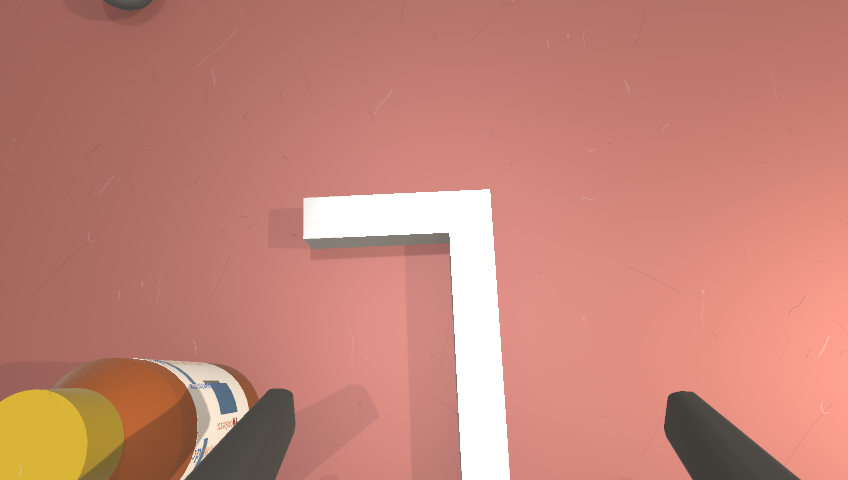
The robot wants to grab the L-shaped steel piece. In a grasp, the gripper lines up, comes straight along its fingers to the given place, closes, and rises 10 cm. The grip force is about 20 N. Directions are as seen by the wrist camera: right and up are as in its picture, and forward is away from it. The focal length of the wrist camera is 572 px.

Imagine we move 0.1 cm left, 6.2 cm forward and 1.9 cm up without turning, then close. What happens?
The fingers miss it, and close on air.

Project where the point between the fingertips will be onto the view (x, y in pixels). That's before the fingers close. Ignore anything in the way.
(460, 309)

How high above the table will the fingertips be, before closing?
3.2 cm

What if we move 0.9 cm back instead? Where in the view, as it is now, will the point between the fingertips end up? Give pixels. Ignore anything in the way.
(482, 422)

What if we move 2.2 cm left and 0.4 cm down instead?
(394, 425)

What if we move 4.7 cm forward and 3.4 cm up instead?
(465, 270)
